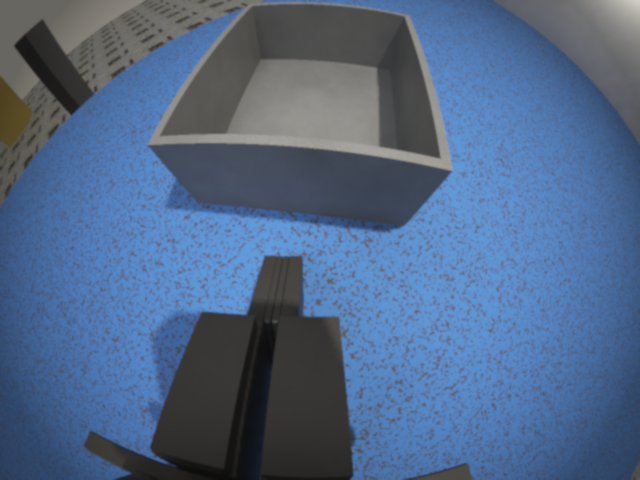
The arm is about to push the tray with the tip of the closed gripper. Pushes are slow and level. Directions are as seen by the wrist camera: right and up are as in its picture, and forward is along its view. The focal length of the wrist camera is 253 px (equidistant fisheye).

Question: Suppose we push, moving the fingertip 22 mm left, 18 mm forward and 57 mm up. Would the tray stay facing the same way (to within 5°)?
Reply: No.
